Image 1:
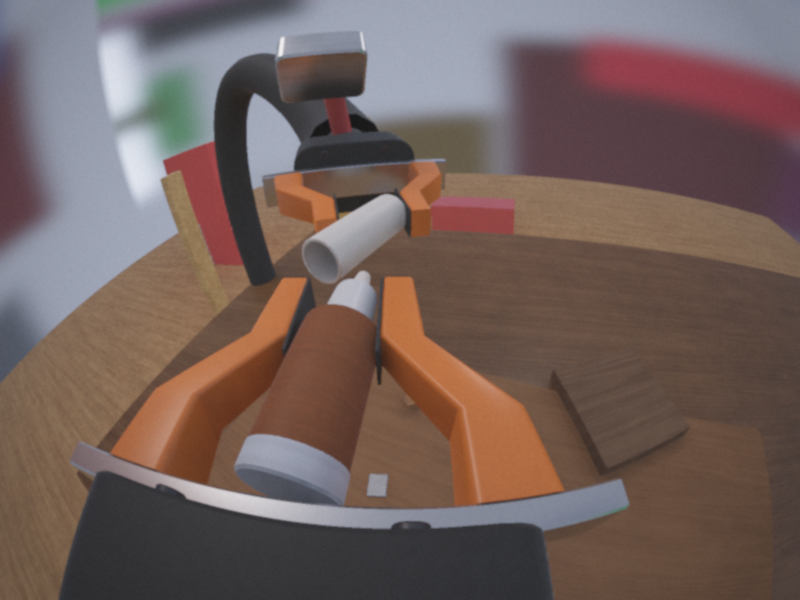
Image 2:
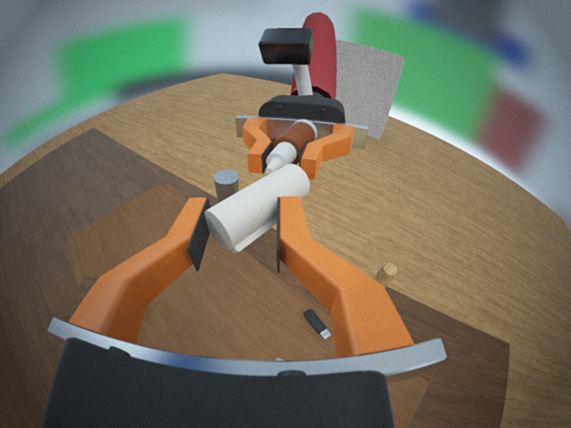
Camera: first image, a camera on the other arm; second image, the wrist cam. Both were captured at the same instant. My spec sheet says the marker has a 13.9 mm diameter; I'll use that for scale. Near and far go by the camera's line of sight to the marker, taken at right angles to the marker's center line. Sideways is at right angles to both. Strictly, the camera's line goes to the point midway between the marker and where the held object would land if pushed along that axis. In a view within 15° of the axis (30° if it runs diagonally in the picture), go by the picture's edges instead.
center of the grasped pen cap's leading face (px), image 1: (320,262)
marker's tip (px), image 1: (363,276)
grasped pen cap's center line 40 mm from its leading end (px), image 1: (381,218)
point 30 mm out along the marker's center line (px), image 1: (381,233)
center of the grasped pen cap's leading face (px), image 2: (295,180)
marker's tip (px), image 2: (269,171)
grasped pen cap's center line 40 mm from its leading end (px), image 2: (231,221)
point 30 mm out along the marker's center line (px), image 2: (242,203)
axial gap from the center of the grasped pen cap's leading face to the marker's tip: 5.7 mm
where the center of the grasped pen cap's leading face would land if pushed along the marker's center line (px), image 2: (298,175)
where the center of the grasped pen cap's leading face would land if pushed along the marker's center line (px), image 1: (314,271)

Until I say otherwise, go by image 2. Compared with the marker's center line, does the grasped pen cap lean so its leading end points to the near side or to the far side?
near side

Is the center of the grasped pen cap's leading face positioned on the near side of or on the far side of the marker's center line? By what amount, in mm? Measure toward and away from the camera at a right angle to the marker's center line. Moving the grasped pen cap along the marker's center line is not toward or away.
near side, 9.3 mm

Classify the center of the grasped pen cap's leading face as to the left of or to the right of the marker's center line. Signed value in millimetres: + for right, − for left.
13.5

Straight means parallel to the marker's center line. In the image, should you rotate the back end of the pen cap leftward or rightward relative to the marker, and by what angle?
Rightward, 17°

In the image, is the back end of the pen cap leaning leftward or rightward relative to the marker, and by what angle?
Leftward, 17°
